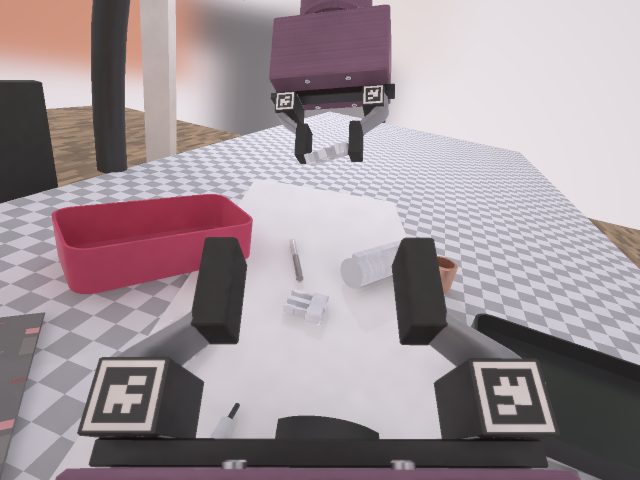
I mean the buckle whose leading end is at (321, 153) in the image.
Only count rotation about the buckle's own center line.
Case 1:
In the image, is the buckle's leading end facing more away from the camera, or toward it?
toward
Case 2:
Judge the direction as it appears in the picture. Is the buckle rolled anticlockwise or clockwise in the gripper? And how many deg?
15° anticlockwise
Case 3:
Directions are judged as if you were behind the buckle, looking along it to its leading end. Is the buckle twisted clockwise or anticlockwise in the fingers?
clockwise
